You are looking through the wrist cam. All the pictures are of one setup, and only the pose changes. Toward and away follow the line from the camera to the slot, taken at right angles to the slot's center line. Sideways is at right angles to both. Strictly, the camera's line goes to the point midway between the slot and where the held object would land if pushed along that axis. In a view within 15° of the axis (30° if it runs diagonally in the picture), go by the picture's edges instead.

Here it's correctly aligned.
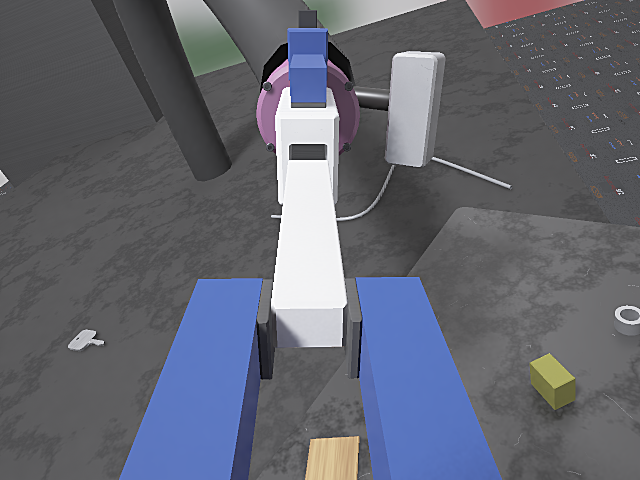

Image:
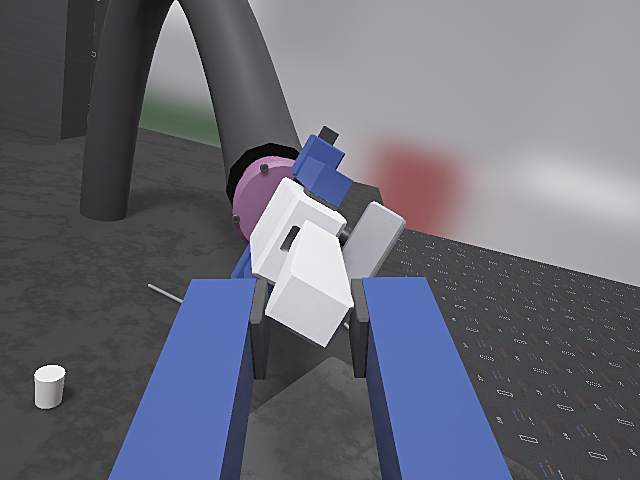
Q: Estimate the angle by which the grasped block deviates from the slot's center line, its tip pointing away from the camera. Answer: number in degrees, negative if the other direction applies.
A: 10
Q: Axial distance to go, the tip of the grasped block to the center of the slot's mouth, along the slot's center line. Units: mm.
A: 12 mm

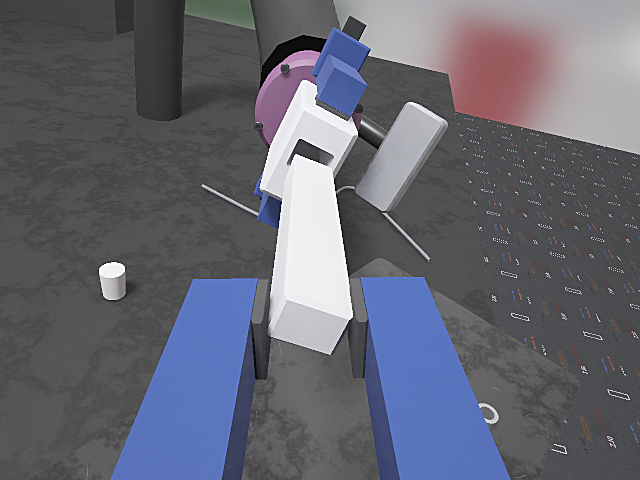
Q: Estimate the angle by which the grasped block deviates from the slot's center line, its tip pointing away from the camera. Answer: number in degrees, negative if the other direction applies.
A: 0
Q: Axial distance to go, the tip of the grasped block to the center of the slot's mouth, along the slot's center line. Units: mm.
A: 11 mm

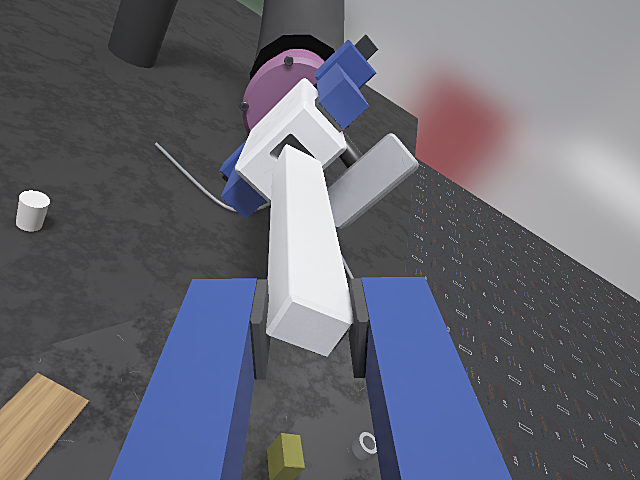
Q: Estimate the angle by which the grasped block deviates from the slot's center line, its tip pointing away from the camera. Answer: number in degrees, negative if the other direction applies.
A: -2
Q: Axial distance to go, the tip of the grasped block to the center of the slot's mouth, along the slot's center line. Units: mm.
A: 12 mm

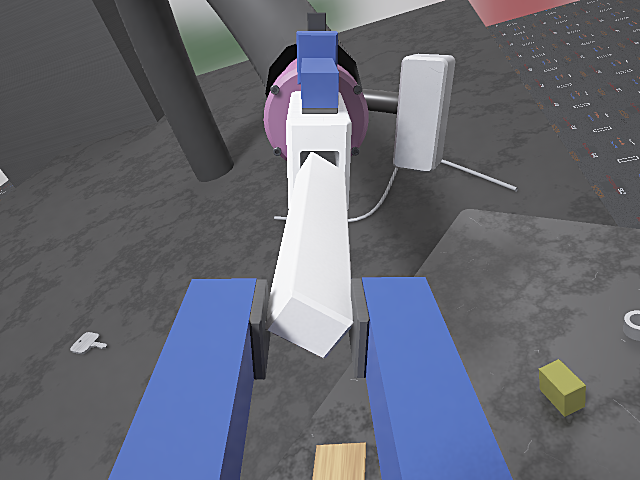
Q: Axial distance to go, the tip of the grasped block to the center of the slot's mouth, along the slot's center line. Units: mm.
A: 14 mm

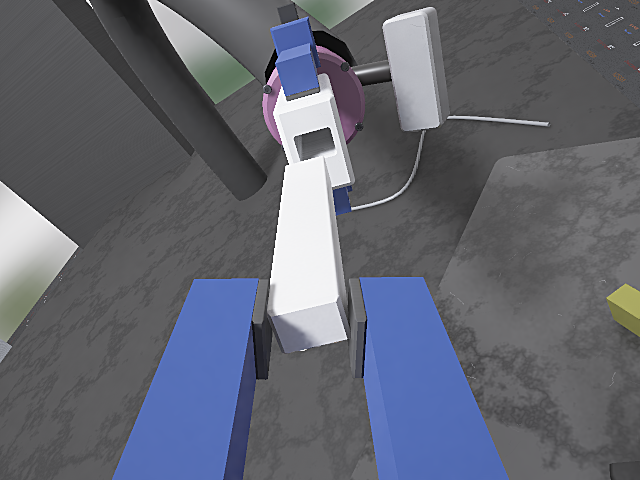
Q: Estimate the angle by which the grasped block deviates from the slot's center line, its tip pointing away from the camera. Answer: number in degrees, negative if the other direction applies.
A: 0
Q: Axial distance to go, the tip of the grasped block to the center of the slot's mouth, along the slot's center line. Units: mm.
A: 23 mm

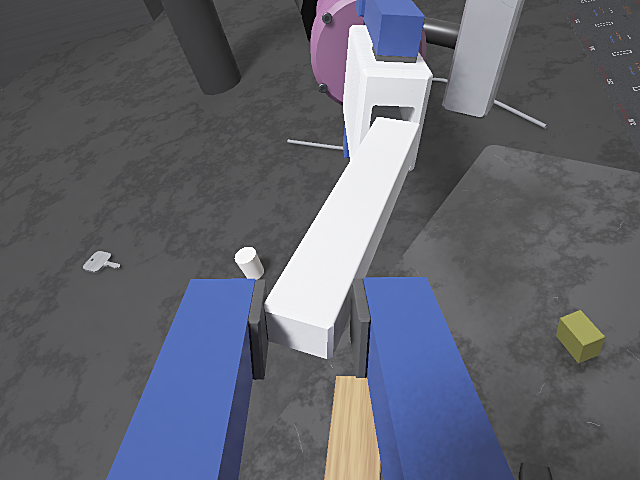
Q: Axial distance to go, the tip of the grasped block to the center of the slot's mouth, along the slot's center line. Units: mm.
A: 14 mm

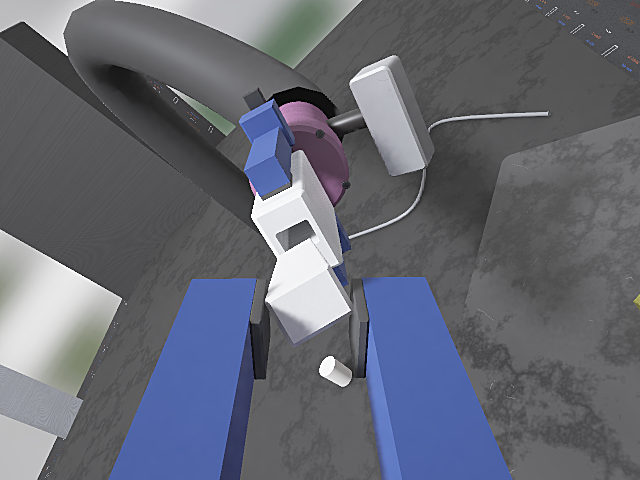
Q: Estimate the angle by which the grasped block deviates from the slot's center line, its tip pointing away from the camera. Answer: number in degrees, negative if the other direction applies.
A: 23
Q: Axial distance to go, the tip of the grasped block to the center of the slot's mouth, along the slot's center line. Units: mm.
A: 17 mm
